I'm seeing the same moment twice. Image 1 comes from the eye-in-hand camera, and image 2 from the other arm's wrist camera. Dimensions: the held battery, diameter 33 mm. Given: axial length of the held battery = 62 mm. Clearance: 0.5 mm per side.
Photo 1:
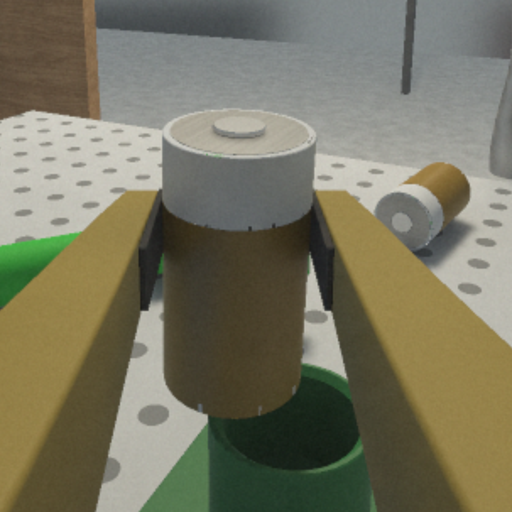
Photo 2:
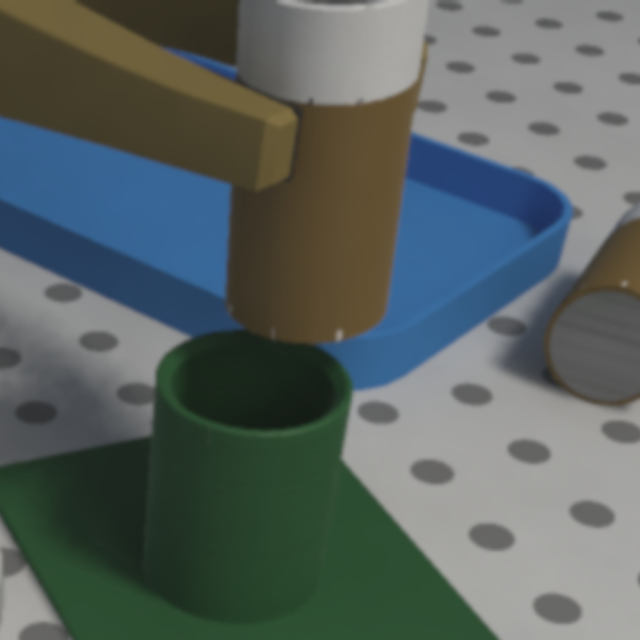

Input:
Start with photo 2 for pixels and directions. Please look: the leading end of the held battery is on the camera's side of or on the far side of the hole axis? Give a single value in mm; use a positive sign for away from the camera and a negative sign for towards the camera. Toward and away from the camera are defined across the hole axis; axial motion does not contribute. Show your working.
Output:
Photo 2: leading end at [305, 304], hole at [254, 379]
Photo 1: leading end at [232, 370], hole at [291, 411]
Let g be the gap along the axis, d the offset away from photo 2's camera, and s the offset to the right in photo 2
s ≈ 8.3 mm
In photo 2 it looks 15.5 mm out along the axis: 0.86 g + 0.5 d - 0.01 s = 15.5
In photo 1 it looks 8.2 mm out along the axis: 0.78 g - 0.39 d + 0.49 s = 8.2
Solving: g = 11.2 mm, d = 11.9 mm
=> 11.9

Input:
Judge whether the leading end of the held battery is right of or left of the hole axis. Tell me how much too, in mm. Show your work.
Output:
Leading end at [305, 304], hole at [254, 379]
Gap along the axis ≈ 11.1 mm
Pushed straight in, it lands at [298, 353]
Its miss has a component of 40.3 px right
Scale that way ≈ 4.84 px/mm
Offset = 40.3 / 4.84 = 8.3 mm
=> Right, 8.3 mm

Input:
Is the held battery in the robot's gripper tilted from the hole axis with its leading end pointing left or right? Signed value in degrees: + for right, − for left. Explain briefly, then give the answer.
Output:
Leading end at [305, 304]
50 mm back along its center line: [329, 41]
If it were straight, that would be at [343, 42]
The difference has a component of 13.4 px left
At about 5.61 px/mm, that's 13.4 / 5.61 = 2.4 mm
Its top leans asin(2.4 / 50) = 3° that way, so its leading end points right
=> 3
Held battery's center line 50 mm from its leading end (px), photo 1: [237, 177]
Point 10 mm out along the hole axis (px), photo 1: [292, 375]
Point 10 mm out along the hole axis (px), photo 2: [259, 334]
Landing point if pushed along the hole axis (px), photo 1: [232, 409]

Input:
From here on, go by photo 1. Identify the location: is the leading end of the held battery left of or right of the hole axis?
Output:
Left
